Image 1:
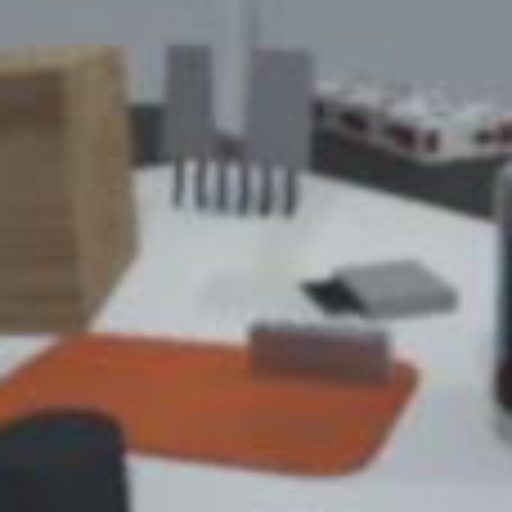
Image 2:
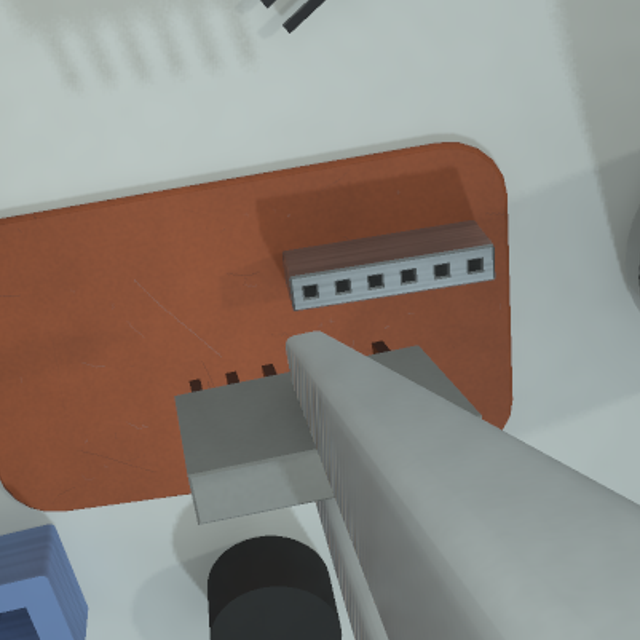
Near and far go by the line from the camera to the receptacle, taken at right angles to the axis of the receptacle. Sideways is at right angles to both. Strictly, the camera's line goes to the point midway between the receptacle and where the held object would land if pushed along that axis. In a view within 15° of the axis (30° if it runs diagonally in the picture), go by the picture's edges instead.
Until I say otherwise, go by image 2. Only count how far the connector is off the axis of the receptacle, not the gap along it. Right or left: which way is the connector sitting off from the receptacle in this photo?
left

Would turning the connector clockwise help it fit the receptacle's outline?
Yes.

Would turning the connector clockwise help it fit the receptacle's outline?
Yes.

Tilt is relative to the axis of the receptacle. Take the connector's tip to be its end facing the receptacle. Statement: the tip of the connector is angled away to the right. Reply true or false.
false

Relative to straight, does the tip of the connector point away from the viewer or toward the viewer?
away

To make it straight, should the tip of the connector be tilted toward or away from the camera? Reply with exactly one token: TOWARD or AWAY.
TOWARD
